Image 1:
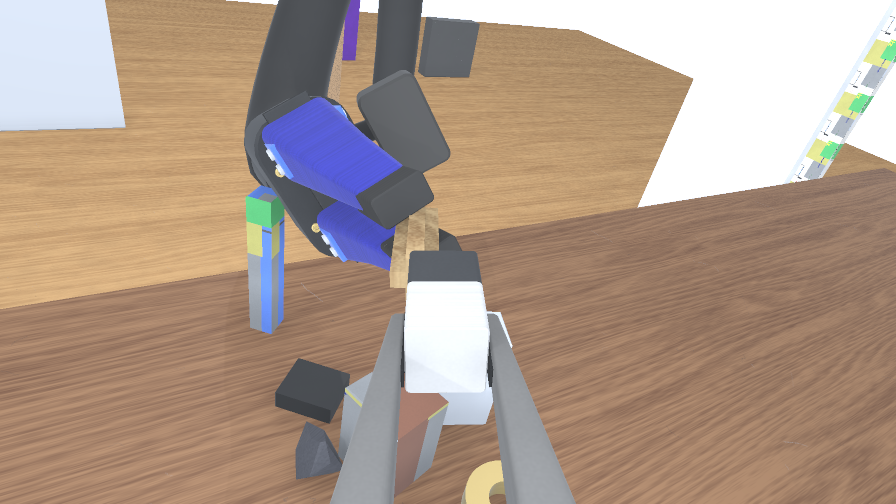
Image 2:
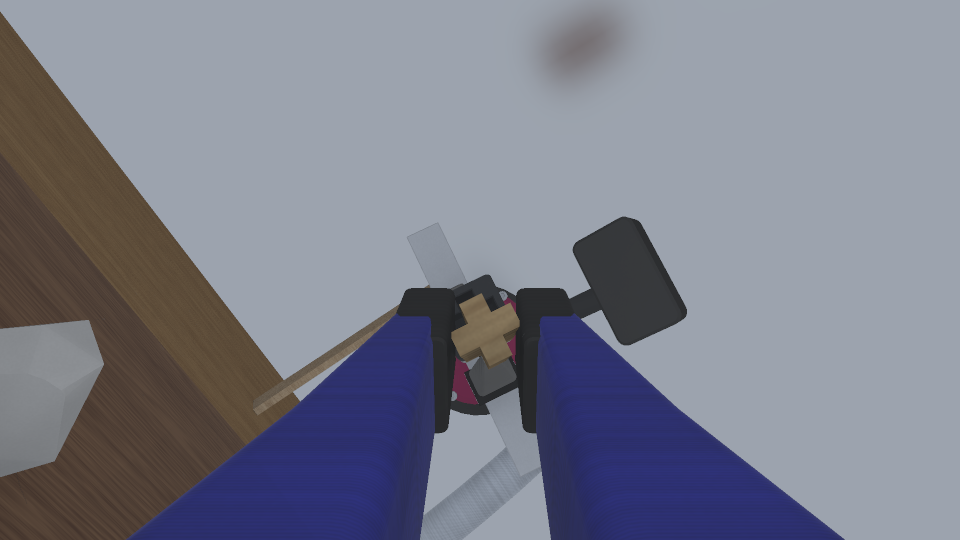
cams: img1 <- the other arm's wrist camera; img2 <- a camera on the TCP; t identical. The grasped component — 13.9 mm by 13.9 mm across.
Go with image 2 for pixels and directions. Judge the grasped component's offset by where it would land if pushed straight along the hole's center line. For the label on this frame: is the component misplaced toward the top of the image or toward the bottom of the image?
Bottom
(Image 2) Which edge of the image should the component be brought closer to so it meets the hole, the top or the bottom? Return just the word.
top
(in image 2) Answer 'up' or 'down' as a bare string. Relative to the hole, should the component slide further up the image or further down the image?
up
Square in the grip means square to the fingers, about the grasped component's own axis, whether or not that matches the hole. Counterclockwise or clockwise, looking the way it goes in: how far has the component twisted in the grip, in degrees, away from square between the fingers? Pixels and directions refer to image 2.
counterclockwise, 27 degrees
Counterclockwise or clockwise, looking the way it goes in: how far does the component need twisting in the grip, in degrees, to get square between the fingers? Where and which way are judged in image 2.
clockwise, 27 degrees
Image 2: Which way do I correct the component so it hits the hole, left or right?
left
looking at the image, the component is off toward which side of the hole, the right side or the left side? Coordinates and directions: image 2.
the right side
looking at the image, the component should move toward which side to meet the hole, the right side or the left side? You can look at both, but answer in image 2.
the left side
